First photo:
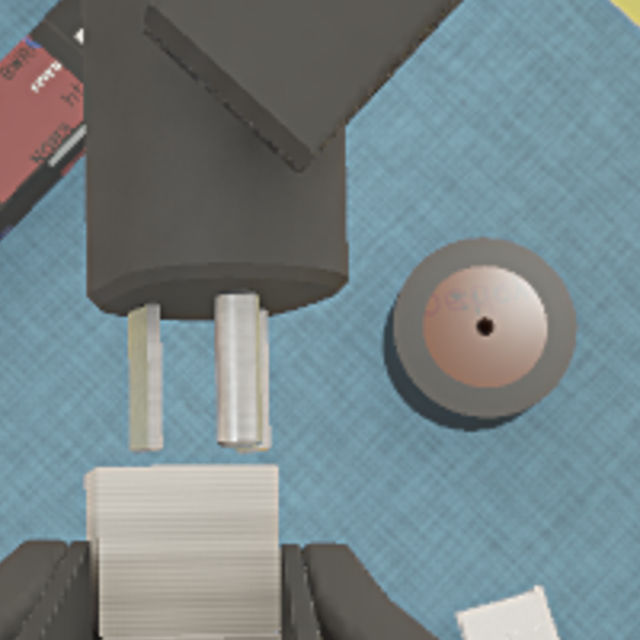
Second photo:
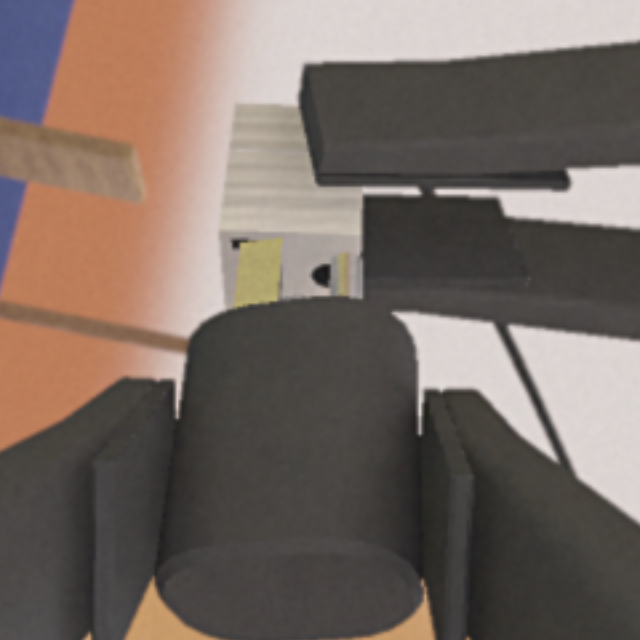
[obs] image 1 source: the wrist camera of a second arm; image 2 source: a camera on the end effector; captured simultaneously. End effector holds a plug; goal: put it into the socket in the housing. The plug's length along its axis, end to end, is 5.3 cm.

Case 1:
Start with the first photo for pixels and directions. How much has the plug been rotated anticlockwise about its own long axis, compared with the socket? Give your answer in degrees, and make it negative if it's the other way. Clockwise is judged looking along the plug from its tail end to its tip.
14
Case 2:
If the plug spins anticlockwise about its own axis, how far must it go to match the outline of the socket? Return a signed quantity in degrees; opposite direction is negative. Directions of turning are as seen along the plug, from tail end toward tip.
-14
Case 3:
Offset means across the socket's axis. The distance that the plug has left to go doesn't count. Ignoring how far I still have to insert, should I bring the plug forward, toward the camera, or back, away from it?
I should bring it back.
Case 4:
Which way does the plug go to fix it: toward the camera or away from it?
Away from the camera, 2 mm.
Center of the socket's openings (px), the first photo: (175, 470)
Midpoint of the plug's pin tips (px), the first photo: (217, 449)
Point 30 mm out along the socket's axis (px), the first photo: (171, 196)
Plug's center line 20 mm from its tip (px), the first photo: (214, 265)
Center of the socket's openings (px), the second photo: (290, 274)
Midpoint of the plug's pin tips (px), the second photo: (308, 266)
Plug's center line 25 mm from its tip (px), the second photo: (299, 404)
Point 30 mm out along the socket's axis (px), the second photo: (278, 440)
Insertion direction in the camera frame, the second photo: [0.04, -0.75, 0.66]
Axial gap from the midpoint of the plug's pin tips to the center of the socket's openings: 2 mm
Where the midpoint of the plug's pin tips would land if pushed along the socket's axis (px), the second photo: (308, 256)
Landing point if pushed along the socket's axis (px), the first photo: (218, 468)
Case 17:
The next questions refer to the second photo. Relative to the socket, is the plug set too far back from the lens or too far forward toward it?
Too far forward toward the lens, 4 mm.
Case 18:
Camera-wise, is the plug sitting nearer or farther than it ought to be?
nearer
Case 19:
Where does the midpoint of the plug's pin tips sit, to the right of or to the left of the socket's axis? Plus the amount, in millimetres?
Right, 3 mm
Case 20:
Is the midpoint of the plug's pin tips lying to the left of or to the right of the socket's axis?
Right
